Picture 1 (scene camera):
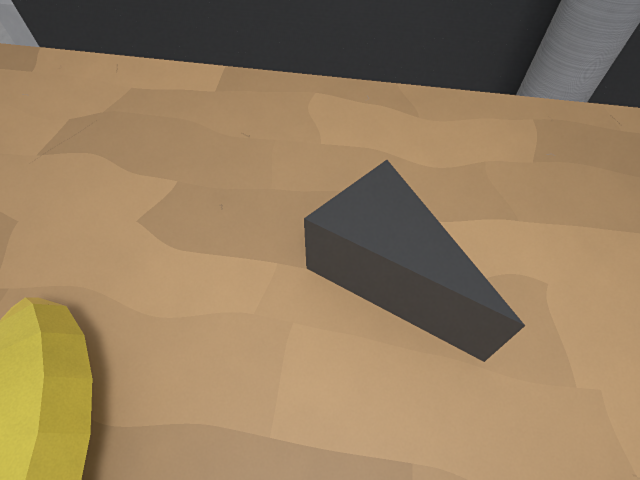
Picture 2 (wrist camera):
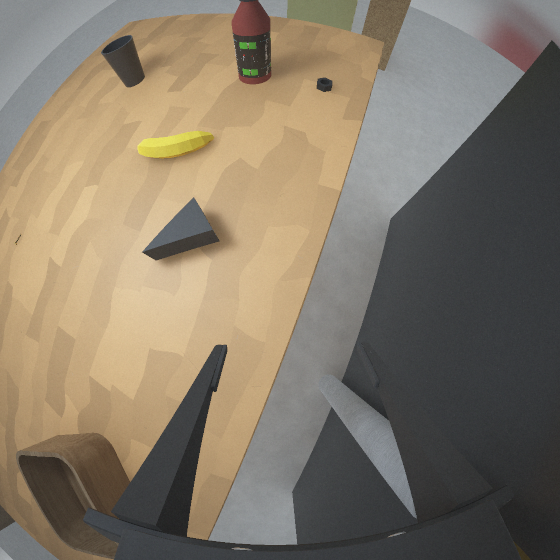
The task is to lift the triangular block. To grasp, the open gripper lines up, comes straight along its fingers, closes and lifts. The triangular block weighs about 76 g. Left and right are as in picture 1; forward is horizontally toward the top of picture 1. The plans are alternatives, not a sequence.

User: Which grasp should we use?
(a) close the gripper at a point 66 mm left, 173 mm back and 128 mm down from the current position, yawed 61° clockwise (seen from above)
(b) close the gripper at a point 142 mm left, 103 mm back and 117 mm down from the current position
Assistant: (a)
